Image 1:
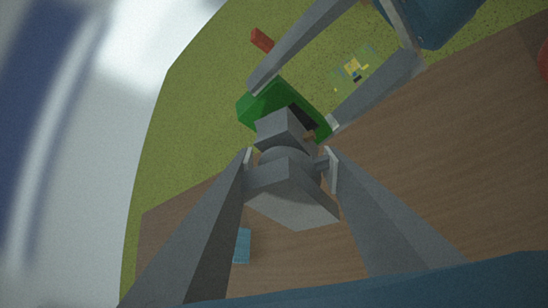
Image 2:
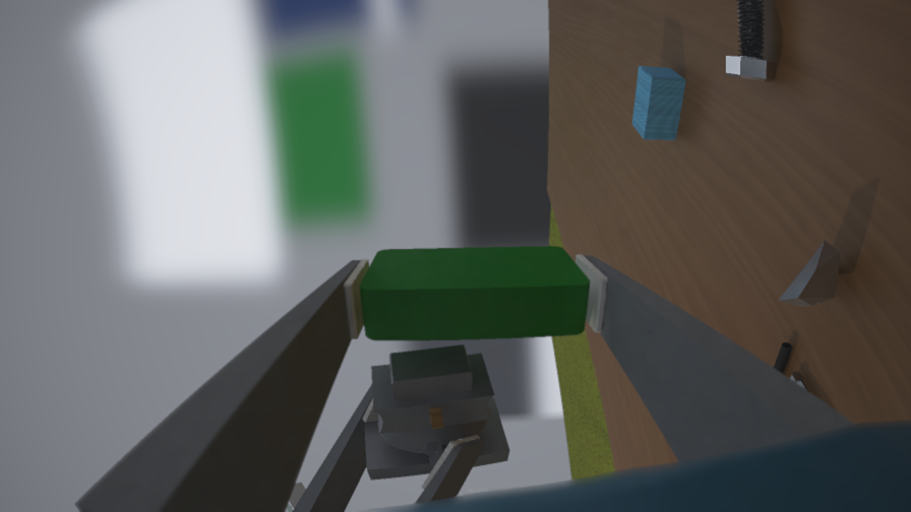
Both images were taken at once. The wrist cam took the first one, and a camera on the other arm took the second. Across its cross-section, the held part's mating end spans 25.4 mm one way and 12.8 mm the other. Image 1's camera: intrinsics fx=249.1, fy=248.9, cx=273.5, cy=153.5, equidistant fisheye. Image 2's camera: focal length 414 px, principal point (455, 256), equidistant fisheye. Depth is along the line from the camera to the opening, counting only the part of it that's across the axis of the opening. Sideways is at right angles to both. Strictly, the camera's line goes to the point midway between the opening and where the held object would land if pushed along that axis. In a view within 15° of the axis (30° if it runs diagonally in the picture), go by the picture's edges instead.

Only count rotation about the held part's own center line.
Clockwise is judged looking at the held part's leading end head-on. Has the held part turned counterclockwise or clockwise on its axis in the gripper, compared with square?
clockwise
